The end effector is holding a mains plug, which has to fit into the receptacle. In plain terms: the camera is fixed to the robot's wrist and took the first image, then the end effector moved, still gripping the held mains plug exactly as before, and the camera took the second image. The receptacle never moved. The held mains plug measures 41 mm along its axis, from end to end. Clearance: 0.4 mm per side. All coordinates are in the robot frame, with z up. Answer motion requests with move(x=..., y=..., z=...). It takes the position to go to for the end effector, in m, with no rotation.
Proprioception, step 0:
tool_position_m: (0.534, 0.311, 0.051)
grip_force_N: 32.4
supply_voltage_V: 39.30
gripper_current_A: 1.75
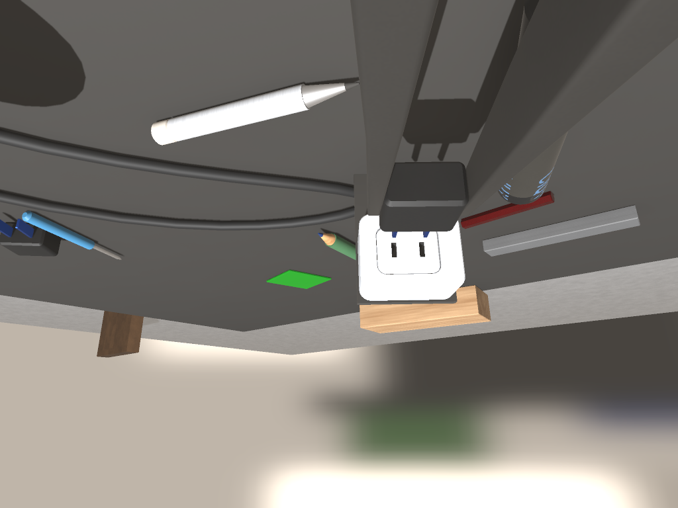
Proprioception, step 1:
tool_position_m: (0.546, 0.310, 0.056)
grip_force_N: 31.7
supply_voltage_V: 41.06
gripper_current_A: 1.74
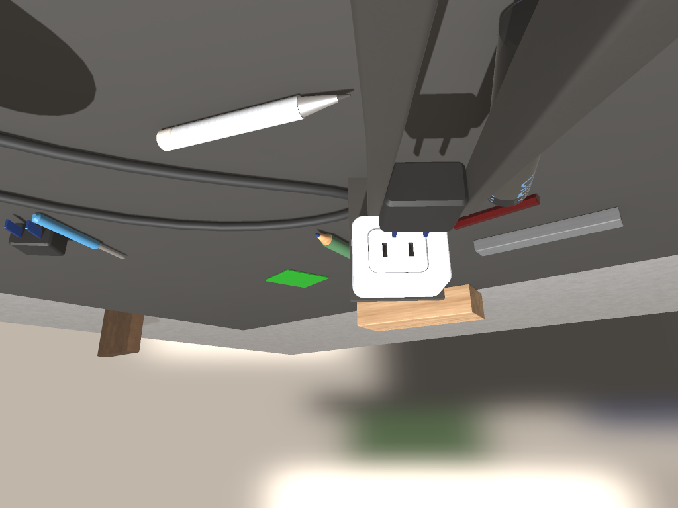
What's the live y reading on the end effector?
0.310
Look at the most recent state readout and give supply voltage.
41.06 V
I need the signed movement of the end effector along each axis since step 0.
(0.012, -0.001, 0.005)
